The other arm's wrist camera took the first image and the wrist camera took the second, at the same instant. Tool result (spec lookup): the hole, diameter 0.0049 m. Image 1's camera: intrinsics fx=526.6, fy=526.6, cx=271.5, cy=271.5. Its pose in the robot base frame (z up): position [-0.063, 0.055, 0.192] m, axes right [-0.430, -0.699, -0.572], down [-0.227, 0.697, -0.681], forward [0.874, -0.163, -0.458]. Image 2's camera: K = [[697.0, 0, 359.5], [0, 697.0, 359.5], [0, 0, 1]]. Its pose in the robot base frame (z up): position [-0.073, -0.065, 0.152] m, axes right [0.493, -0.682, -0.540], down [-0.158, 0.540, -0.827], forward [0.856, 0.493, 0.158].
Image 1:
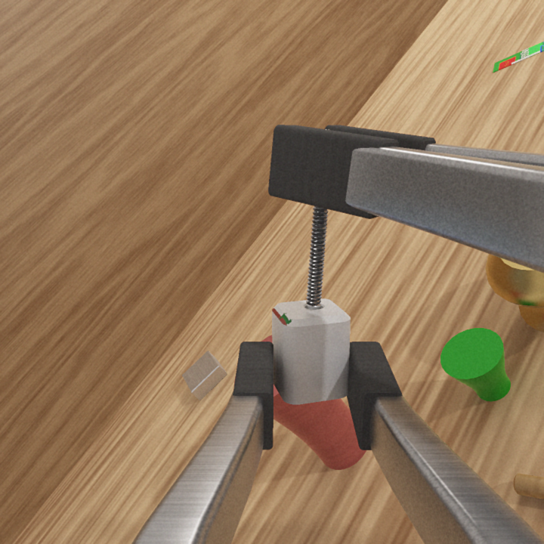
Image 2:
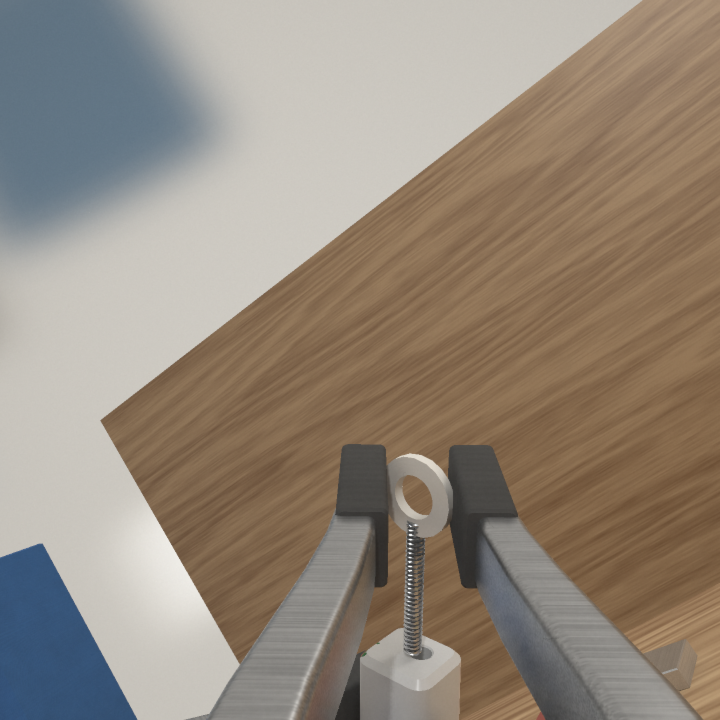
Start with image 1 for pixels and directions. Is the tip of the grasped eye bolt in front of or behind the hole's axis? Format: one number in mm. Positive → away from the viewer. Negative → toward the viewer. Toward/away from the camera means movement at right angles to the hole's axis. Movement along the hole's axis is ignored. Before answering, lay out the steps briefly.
Image 1: tip at [313, 305], hole at [313, 306]
Image 2: tip at [412, 650], hole at [420, 651]
Let g be the gap along the axis, d the offset away from image 1's camera, and s the offset to the right in image 1
s ≈ -0.2 mm
In image 1 it looks 0.2 mm out along the axis: 0.95 g + 0.32 d = 0.2
In image 2 it looks -1.7 mm across the axis (right is positive): 0.81 d + 0.59 s = -1.7
Solving: g = 0.9 mm, d = -2.0 mm
Answer: -2.0
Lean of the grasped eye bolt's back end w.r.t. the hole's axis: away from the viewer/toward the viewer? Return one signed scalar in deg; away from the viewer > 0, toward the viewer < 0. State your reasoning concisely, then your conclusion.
If it were straight, the grasped eye bolt would be seen about 71° from end-on
It's seen about 70° from end-on
Its back end leans 71 - 70 = 1° toward the viewer, so its tip points away from the viewer
Answer: -1
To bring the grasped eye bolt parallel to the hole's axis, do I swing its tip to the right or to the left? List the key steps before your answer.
Tip at [313, 305]
30 mm back along its center line: [322, 188]
If it were straight, that would be at [314, 187]
The difference has a component of 8.1 px to the right
At about 4.17 px/mm, that's 8.1 / 4.17 = 1.9 mm
Its back end leans asin(1.9 / 30) = 4° that way, so its tip points to the left
Answer: right
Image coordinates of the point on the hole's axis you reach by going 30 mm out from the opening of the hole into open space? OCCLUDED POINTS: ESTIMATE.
[314, 190]
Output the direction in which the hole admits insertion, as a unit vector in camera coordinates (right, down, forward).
[0.01, 0.97, 0.26]
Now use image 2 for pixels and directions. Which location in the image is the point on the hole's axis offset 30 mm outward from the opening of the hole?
[423, 517]
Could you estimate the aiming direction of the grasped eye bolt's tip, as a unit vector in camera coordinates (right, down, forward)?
[-0.01, 0.97, 0.25]
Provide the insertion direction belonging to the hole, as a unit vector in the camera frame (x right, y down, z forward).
[0.00, 0.98, 0.18]
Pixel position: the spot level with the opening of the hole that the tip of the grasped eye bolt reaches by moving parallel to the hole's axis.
[412, 654]
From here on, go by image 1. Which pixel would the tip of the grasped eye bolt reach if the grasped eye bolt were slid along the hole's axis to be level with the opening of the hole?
[313, 308]
